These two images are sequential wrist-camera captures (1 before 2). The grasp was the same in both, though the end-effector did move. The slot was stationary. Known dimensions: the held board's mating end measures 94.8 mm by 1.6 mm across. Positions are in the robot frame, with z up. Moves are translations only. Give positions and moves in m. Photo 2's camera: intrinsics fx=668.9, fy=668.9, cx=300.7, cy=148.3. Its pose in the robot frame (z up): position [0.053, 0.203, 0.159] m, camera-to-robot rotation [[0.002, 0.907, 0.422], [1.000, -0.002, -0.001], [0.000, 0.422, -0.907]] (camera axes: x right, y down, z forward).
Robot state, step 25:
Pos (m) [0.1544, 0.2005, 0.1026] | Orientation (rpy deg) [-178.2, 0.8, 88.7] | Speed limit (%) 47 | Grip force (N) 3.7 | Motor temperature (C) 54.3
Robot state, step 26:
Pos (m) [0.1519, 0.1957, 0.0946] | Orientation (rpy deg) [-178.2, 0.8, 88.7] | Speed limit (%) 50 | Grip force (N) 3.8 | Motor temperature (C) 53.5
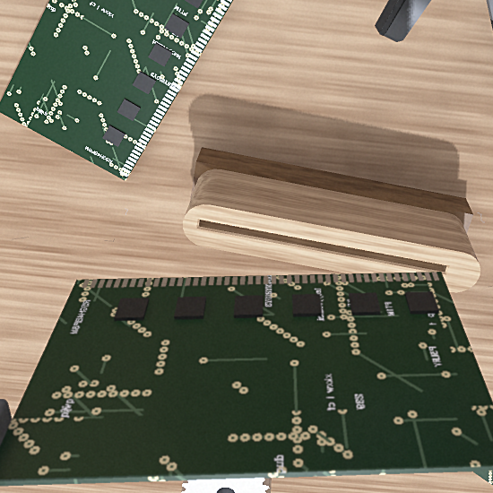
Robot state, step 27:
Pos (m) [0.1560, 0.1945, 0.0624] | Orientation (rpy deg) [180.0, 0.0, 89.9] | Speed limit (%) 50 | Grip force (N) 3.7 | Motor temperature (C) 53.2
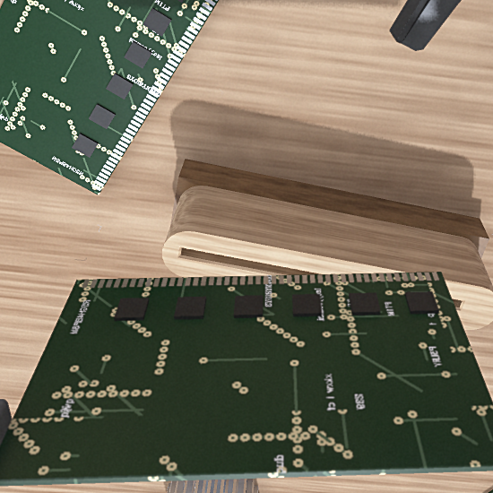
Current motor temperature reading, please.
53.2 C
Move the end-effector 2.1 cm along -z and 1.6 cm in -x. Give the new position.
[0.1400, 0.1945, 0.0414]
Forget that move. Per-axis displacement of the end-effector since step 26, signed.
[0.0041, -0.0012, -0.0322]
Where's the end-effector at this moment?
[0.1560, 0.1945, 0.0624]
